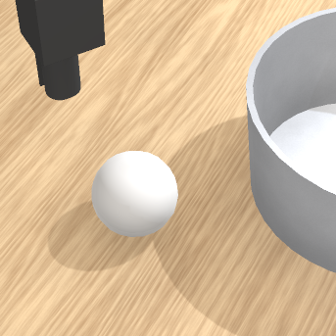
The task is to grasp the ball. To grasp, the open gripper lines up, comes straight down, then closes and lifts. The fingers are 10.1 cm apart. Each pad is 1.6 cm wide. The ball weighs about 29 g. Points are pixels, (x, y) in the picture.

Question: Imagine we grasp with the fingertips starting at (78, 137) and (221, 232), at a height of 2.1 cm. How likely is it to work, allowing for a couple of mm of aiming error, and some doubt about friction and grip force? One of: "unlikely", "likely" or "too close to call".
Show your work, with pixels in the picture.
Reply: Way in: clear.
The fingers overlap it by 2.4 cm from their tips.
Width at the pads: 4.3 cm
Once gripped, the pads press on it about 10° from head-on.
Weight: about 29 g
Center of mass: (134, 193), 1.1 cm horizontally from the middle of where it's gripped
The pads can hold that.
Answer: likely
